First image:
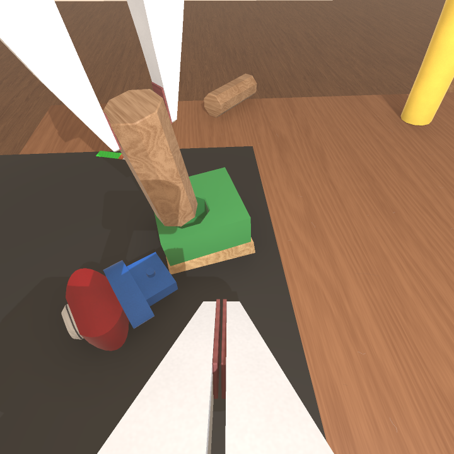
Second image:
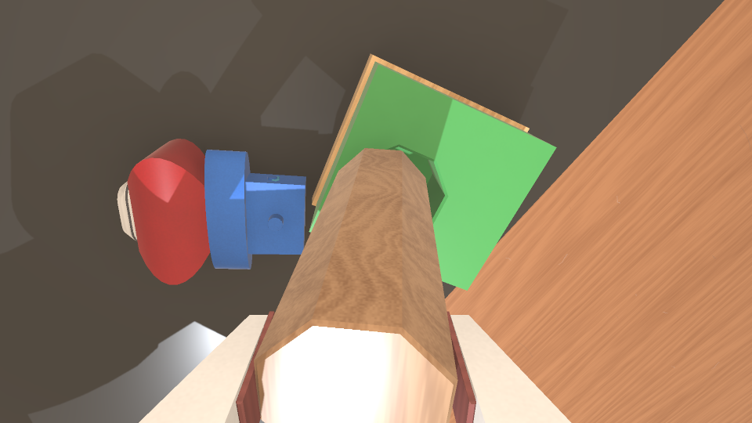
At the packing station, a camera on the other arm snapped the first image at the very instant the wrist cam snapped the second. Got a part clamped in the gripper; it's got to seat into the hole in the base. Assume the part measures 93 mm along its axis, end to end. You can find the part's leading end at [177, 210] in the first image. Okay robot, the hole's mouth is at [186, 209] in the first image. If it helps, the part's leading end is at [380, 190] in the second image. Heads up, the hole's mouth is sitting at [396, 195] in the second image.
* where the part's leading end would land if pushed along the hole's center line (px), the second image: [380, 188]
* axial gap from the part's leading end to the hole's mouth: 1.8 mm
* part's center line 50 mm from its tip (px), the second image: [371, 261]
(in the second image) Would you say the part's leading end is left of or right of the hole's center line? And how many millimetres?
left, 5.5 mm
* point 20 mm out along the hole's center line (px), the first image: [181, 192]
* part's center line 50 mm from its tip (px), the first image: [157, 164]
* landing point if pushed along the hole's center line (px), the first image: [177, 212]
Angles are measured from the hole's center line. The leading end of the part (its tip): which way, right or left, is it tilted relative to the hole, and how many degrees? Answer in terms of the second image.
Right, 6°
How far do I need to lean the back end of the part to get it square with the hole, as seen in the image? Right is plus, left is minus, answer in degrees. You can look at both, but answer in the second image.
6°
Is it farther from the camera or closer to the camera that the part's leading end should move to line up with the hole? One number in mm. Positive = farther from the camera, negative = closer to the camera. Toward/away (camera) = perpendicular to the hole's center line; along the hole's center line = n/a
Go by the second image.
4.2
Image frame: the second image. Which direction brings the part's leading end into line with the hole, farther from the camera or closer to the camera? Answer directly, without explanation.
farther
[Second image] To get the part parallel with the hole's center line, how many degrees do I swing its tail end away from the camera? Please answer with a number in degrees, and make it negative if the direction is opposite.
-1
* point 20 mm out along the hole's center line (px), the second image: [401, 216]
